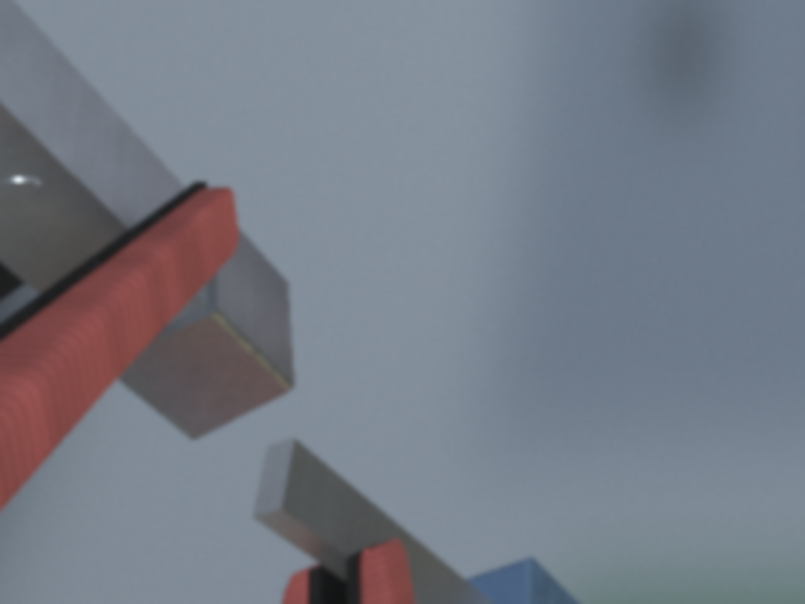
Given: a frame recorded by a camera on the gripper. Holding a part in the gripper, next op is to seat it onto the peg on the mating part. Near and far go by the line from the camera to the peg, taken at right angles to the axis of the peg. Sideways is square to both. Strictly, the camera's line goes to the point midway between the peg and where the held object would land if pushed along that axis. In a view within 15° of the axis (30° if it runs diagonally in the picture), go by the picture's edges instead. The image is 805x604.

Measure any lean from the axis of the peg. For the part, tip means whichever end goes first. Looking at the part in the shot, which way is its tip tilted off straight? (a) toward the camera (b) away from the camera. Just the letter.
a
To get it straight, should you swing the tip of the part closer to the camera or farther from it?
farther
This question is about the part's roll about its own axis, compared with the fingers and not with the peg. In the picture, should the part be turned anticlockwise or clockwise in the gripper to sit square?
clockwise
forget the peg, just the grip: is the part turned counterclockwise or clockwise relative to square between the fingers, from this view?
counterclockwise
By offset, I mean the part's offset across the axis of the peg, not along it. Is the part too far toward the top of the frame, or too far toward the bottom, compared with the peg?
Too far toward the top
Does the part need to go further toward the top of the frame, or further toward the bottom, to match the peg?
Further toward the bottom
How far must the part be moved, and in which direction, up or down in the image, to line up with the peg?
4.5 mm down
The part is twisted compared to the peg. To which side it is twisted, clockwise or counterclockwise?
Counterclockwise
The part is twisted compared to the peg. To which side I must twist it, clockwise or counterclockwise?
Clockwise
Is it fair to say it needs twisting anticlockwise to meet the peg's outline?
No
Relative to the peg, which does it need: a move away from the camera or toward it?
toward
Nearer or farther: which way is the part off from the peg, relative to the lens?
Farther
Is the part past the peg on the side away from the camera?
Yes
